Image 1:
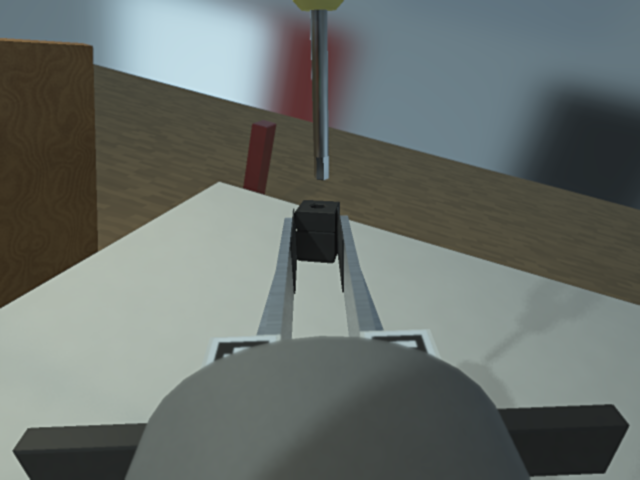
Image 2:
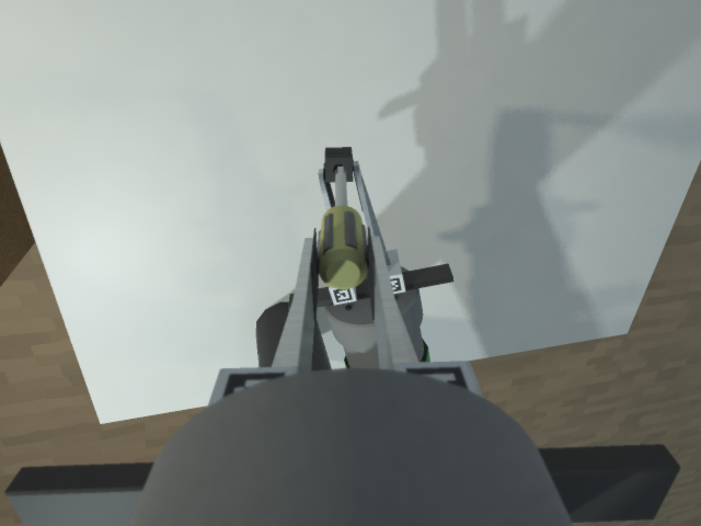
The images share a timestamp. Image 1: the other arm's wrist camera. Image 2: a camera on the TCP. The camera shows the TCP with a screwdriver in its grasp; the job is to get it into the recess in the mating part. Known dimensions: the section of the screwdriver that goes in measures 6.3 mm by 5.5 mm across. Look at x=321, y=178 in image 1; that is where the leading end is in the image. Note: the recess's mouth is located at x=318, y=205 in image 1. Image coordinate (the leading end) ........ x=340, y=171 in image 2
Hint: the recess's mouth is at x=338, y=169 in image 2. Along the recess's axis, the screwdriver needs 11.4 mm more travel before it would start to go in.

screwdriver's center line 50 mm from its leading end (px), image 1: x=319, y=50
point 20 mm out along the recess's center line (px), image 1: x=317, y=159
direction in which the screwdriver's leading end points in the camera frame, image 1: [0.02, 0.90, 0.43]
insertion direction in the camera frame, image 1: [0.00, 0.93, 0.37]
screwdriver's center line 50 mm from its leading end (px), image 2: x=341, y=208
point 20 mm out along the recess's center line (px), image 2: x=339, y=180
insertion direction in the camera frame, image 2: [-0.03, -0.47, 0.88]
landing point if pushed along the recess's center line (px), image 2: x=340, y=165
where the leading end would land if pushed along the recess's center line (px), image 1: x=321, y=203
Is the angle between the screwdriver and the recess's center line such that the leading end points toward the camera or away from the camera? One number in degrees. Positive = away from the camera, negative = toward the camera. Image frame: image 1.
+3
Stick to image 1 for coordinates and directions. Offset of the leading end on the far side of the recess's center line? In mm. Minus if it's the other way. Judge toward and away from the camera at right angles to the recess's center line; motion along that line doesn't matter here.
+2.6
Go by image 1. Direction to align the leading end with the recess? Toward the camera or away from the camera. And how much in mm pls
toward, 2.6 mm
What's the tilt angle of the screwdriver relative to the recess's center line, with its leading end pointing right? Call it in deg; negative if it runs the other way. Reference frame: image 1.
+1
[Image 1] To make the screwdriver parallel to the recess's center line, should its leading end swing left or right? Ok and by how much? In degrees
left, 1 deg
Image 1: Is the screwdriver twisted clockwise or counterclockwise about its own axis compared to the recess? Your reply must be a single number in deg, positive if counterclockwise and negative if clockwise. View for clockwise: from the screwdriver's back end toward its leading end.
0
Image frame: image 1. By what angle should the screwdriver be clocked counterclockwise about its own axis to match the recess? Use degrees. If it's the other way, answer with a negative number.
0
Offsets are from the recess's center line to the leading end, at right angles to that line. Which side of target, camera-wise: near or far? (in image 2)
Near.
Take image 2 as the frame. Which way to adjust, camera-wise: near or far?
Far.
